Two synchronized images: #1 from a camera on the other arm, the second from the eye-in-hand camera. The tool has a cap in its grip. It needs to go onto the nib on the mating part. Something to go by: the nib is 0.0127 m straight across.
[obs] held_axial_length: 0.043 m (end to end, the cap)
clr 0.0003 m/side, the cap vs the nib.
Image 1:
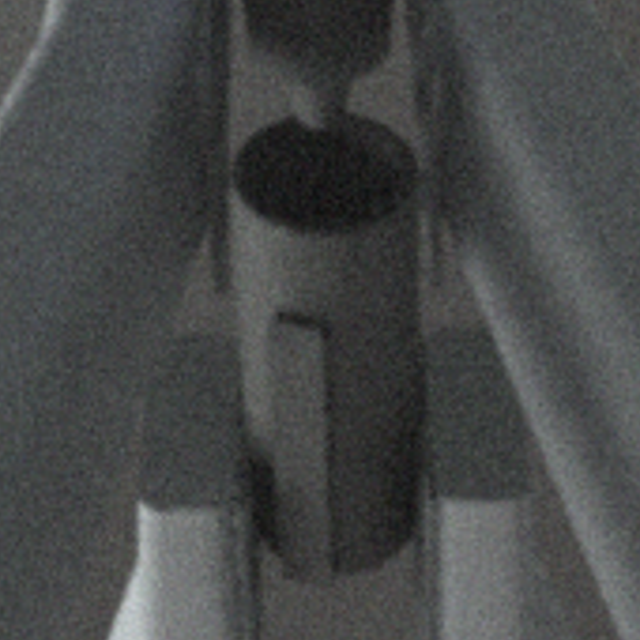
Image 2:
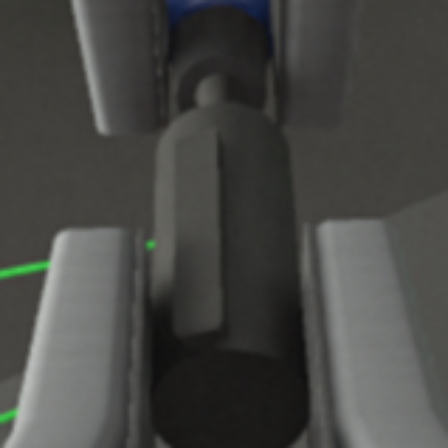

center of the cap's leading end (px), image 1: (323, 170)
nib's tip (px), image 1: (322, 113)
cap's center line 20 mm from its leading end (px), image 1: (329, 338)
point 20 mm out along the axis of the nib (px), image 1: (328, 289)
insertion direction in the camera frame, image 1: [-0.04, -0.82, -0.58]
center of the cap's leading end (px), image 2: (223, 158)
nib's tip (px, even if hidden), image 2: (222, 130)
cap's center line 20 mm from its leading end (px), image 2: (226, 264)
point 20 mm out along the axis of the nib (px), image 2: (225, 229)
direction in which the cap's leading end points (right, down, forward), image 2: [0.01, -0.68, 0.73]
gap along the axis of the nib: 0.61 cm
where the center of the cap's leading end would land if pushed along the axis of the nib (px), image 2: (222, 130)
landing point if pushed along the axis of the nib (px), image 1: (322, 113)
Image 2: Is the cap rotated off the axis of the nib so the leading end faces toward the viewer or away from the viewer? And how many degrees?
0 deg
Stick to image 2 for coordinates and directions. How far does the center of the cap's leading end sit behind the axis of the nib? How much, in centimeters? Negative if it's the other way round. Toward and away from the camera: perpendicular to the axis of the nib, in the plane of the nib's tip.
0.00
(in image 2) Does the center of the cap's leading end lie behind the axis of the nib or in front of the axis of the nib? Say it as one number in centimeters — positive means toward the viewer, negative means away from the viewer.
0.00
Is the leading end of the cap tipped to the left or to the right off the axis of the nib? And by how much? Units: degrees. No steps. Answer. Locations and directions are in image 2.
0 deg
